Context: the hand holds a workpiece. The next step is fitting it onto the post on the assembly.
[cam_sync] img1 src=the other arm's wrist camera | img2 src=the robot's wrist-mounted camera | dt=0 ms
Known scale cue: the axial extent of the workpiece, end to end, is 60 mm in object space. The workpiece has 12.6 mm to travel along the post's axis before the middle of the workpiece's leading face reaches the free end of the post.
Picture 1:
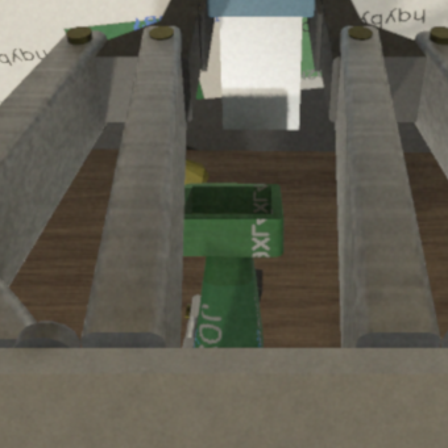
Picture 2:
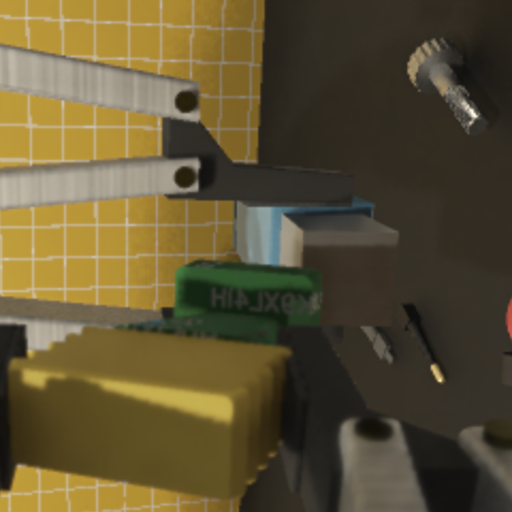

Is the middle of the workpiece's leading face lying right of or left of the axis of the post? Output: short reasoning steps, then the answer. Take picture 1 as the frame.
Leading end at (229, 199), post at (260, 108)
Gap along the axis ≈ 12.6 mm
Pushed straight on, it lands at (228, 155)
Its miss has a component of 32.9 px left
Scale that way ≈ 4.05 px/mm
Offset = 32.9 / 4.05 = 8.1 mm
Final answer: Left
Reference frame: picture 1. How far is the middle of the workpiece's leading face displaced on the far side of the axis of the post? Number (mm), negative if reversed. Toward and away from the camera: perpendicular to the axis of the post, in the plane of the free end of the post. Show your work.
Picture 1: leading end at (229, 199), post at (260, 108)
Picture 2: leading end at (253, 330), post at (347, 279)
Let g be the gap along the axis, d the offset away from picture 1's camera, and s the offset to the right in picture 1
s ≈ -8.1 mm
In picture 1 it looks 21.3 mm out along the axis: 0.84 g - 0.54 d - 0.02 s = 21.3
In picture 2 it looks -6.7 mm out along the axis: 0.27 g + 0.76 d - 0.59 s = -6.7
Solving: g = 12.6 mm, d = -19.6 mm
Final answer: -19.6
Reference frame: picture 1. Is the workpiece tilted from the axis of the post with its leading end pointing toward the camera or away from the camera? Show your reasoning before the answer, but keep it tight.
Leading end at (229, 199)
30 mm back along its center line: (229, 324)
If it were straight, that would be at (232, 290)
The difference has a component of 40.6 px toward the camera
At about 3.49 px/mm, that's 40.6 / 3.49 = 11.6 mm
Its rear end leans asin(11.6 / 30) = 23° that way, so its leading end points away from the camera
Final answer: Away
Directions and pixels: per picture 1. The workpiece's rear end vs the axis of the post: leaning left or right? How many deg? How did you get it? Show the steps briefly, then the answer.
Leading end at (229, 199)
30 mm back along its center line: (229, 324)
If it were straight, that would be at (232, 290)
The difference has a component of 1.9 px left
At about 4.01 px/mm, that's 1.9 / 4.01 = 0.5 mm
Its rear end leans asin(0.5 / 30) = 1° that way, so its leading end points right
Final answer: Left, 1°
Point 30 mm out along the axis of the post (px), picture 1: (260, 199)
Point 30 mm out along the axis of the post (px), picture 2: (384, 312)
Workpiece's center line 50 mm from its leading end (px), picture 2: (146, 409)
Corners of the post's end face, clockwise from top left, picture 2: (303, 231), (398, 232), (390, 326), (298, 325)
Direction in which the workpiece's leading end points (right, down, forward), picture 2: [0.35, -0.27, 0.90]
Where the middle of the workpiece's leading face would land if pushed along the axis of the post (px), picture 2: (246, 315)
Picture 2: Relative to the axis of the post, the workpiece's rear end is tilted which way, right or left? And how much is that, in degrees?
Left, 23°
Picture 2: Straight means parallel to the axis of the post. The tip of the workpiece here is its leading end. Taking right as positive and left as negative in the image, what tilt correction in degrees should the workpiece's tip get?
-23°
